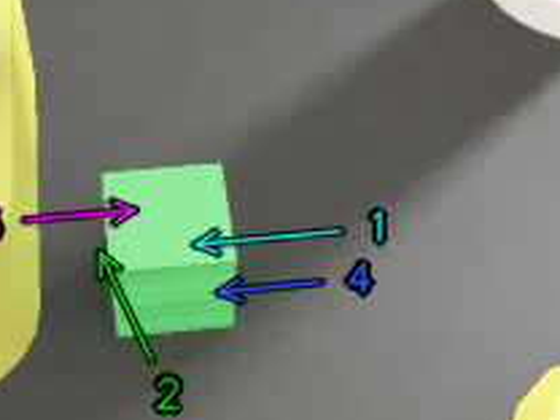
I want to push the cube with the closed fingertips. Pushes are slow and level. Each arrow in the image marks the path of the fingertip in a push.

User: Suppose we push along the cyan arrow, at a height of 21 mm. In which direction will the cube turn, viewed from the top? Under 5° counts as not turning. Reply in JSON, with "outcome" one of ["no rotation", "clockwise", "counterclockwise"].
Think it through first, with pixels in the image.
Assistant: The push goes from (341, 231) to (196, 244).
In the image, it goes mostly left.
The center of mass is at (169, 250).
The push's line passes through the center of mass.
Pushing left, through the center of mass, slides it with almost no turn.
Answer: {"outcome": "no rotation"}
